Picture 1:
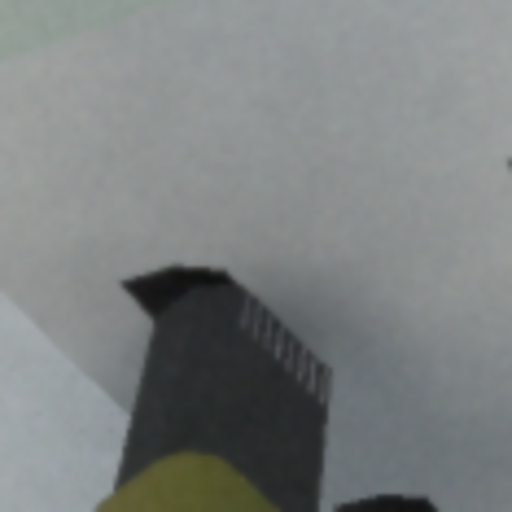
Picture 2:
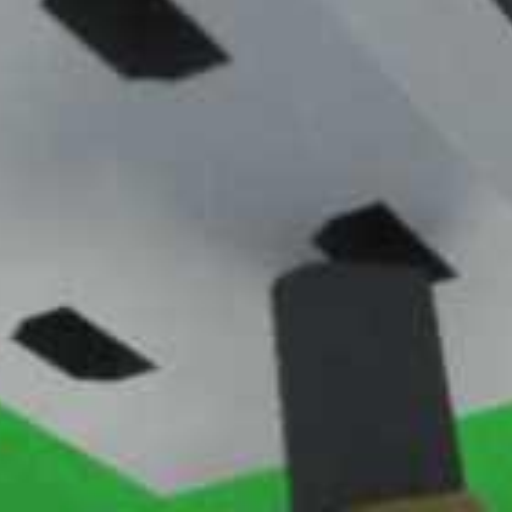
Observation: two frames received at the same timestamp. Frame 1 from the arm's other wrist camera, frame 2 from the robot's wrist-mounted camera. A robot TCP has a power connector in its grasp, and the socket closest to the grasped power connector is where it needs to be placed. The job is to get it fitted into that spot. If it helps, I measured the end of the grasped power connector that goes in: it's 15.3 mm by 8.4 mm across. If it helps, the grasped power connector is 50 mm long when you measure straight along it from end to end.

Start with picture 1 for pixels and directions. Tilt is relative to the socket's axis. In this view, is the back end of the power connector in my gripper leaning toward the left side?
Yes
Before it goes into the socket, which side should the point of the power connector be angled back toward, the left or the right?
It should be angled back toward the left.
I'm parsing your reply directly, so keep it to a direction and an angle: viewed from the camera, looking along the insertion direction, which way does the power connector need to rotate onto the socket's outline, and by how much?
clockwise 18°
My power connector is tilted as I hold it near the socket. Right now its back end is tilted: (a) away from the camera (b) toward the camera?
b
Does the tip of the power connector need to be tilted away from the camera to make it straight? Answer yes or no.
no
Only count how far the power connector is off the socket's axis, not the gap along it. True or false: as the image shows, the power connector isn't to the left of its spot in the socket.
True
